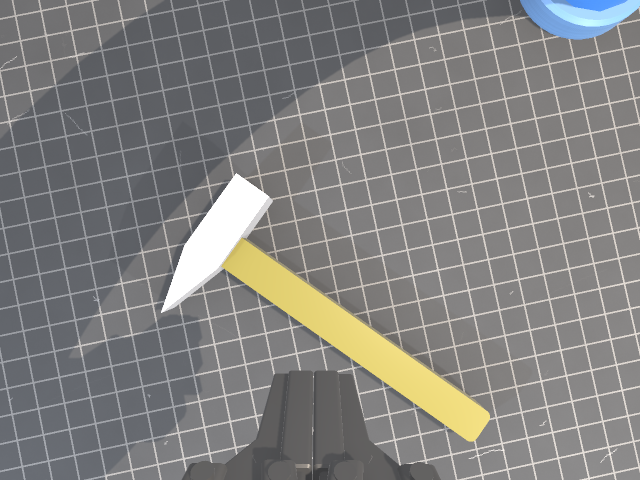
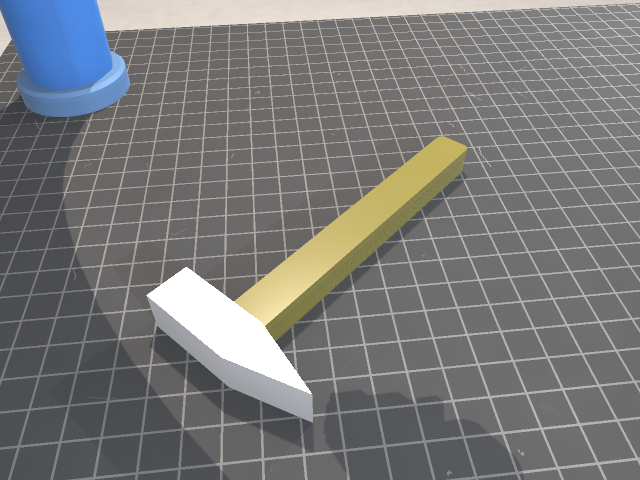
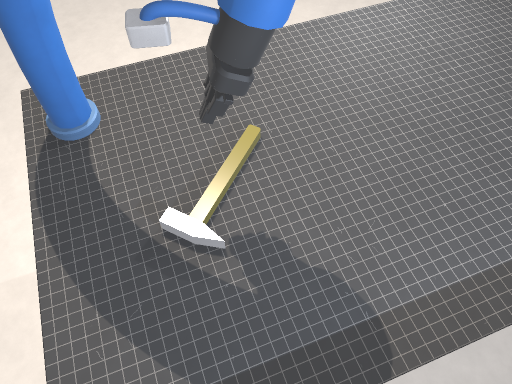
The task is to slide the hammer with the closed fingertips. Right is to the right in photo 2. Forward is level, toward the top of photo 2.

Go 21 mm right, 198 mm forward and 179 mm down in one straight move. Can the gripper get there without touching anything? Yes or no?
No
